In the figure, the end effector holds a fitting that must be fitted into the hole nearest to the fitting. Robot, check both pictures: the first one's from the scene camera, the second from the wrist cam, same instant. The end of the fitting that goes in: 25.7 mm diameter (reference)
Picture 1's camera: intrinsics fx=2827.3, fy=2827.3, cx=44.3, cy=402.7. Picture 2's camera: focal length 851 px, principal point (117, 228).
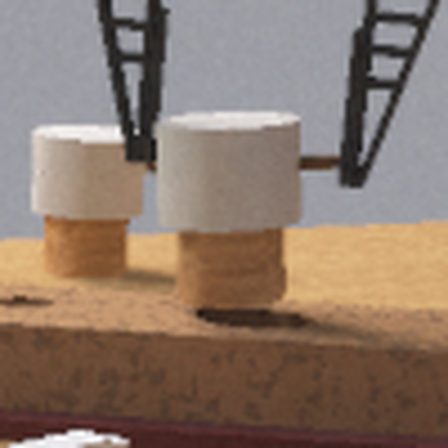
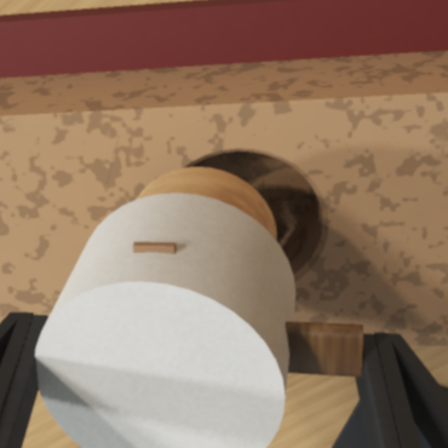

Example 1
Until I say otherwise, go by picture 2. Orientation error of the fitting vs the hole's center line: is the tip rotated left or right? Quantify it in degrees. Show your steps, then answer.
Tip at (203, 229)
30 mm back along its center line: (172, 332)
If it were straight, that would be at (189, 333)
The difference has a component of 16.6 px left
At about 6.9 px/mm, that's 16.6 / 6.9 = 2.4 mm
Its tail end leans asin(2.4 / 30) = 5° that way, so its tip points right
Final answer: right, 5°
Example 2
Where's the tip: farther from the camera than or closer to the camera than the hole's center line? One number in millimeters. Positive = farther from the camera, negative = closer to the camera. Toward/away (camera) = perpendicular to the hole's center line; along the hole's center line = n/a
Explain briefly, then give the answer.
Picture 2: tip at (203, 229), hole at (240, 226)
Picture 1: tip at (232, 298), hole at (257, 316)
Let g be the gap along the axis, d the offset away from picture 2's camera, and s the offset to the right in picture 2
s ≈ -6.5 mm
In picture 2 it looks 1.0 mm out along the axis: 0.5 g + 0.87 d + 0.04 s = 1.0
In picture 1 it looks 3.8 mm out along the axis: 0.98 g - 0.18 d - 0.03 s = 3.8
Solving: g = 3.6 mm, d = -0.6 mm
Final answer: -0.6
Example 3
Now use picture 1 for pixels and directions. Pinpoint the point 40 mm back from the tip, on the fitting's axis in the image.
(227, 131)
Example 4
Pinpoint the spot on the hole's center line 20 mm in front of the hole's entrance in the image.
(262, 233)
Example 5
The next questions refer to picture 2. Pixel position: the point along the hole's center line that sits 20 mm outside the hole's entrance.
(237, 289)
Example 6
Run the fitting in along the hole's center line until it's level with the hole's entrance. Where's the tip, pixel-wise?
(204, 219)
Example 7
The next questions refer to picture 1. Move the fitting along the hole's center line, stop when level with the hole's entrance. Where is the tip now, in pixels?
(231, 313)
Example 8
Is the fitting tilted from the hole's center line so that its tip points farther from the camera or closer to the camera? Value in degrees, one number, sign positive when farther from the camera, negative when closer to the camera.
0
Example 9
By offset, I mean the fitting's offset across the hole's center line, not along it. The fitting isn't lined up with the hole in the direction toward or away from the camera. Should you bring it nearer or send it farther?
Nearer
